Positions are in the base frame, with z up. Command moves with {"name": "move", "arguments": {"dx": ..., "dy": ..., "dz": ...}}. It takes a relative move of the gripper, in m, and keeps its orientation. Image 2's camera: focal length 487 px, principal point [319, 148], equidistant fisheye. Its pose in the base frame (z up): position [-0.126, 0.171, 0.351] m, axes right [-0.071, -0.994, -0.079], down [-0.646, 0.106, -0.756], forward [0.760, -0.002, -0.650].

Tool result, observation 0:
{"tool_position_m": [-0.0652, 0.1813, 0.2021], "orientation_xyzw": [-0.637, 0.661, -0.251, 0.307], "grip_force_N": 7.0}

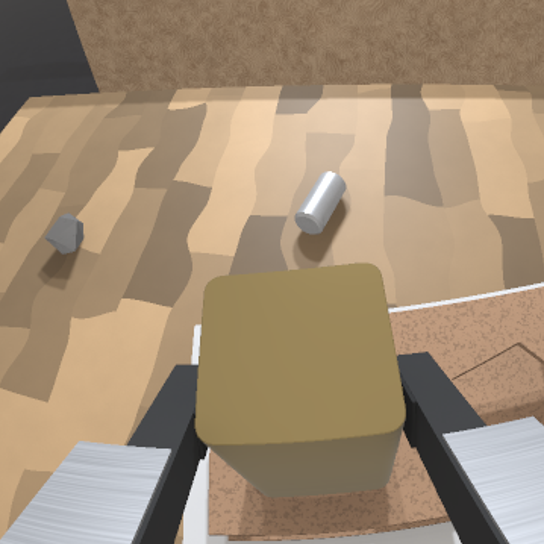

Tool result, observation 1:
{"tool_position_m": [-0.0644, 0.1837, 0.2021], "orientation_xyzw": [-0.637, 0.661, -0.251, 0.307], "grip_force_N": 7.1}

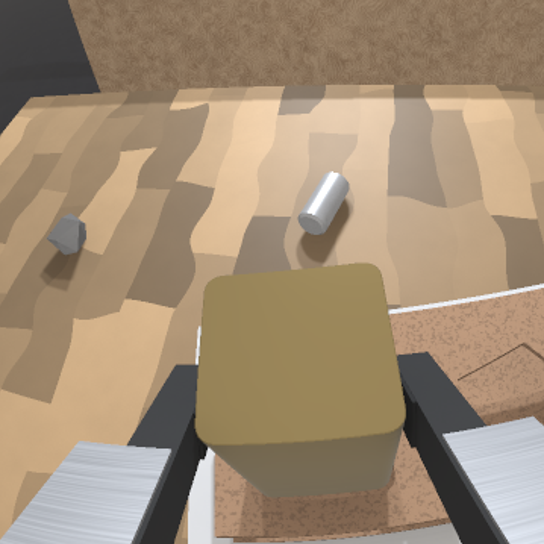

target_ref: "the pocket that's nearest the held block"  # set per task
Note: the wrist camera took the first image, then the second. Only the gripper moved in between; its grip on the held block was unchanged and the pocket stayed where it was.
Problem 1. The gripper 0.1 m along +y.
{"name": "move", "arguments": {"dx": 0.0000, "dy": 0.1000, "dz": 0.0000}}
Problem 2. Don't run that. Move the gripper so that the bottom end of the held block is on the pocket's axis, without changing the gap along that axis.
{"name": "move", "arguments": {"dx": 0.0007, "dy": -0.0010, "dz": 0.0000}}
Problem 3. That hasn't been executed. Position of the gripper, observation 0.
[-0.0652, 0.1813, 0.2021]
